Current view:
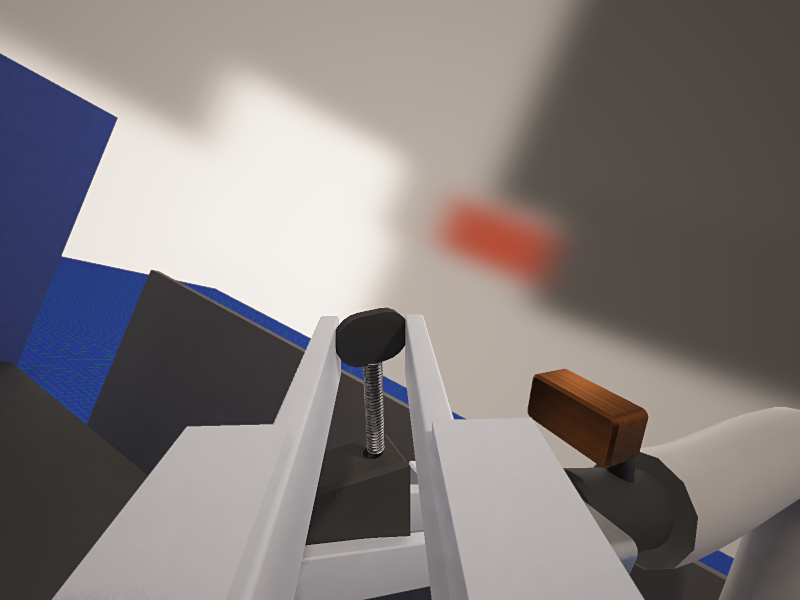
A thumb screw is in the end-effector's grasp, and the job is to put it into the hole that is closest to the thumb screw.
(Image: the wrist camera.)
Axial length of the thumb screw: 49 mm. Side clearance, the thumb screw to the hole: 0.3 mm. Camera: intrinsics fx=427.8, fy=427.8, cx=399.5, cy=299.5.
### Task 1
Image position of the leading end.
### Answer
(375, 448)

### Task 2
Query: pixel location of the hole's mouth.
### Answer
(372, 452)

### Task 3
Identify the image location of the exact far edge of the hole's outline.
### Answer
(372, 446)

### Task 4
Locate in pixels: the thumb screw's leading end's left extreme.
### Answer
(366, 448)

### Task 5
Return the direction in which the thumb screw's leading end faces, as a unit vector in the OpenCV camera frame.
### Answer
[0.01, 0.92, 0.38]

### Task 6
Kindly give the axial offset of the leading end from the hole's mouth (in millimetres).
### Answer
3.5 mm

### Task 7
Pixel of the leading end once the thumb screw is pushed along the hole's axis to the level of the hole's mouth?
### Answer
(375, 457)

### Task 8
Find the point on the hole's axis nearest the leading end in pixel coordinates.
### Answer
(372, 443)

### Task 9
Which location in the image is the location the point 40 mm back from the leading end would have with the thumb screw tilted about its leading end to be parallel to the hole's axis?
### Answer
(372, 332)

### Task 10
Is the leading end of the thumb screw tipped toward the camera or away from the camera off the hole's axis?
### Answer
Away

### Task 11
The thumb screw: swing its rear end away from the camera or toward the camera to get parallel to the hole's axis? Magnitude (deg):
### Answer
Away, 6°

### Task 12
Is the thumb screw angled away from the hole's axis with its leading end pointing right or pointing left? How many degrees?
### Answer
Right, 1°

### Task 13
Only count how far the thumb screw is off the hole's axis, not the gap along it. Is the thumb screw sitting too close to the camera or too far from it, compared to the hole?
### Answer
Too close

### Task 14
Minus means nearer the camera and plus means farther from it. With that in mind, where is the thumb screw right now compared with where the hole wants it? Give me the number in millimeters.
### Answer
-2.6 mm
